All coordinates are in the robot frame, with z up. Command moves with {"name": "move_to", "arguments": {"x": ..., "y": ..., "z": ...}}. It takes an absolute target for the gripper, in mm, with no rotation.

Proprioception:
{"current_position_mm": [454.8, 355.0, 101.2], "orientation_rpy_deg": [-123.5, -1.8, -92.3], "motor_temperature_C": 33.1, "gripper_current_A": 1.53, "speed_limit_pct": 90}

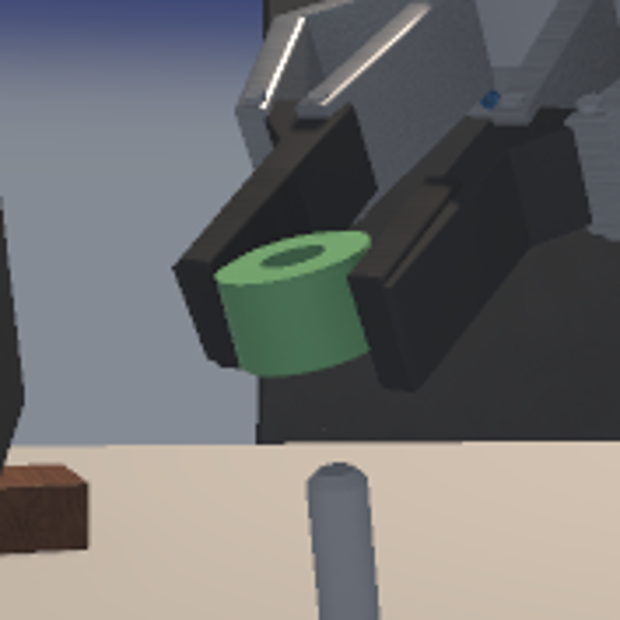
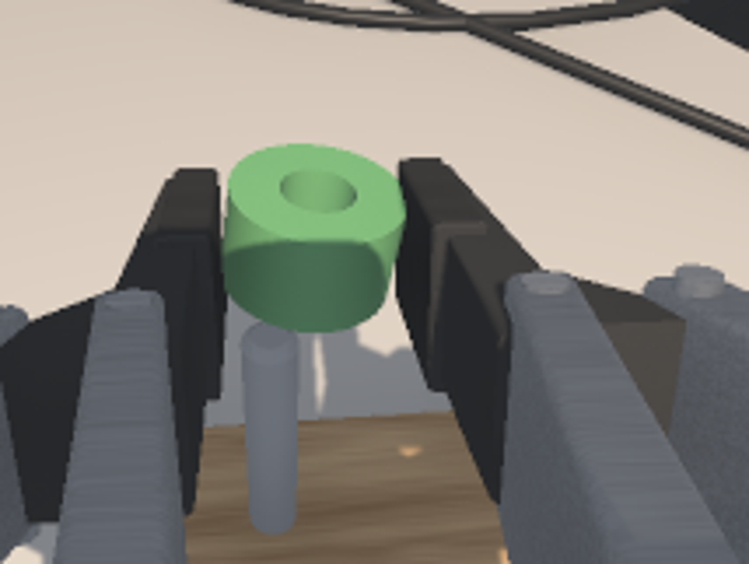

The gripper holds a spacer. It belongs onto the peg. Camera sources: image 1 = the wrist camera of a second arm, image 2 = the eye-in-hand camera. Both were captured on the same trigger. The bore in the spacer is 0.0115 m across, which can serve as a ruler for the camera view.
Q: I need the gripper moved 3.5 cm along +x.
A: {"name": "move_to", "arguments": {"x": 489.8, "y": 355.0, "z": 101.2}}
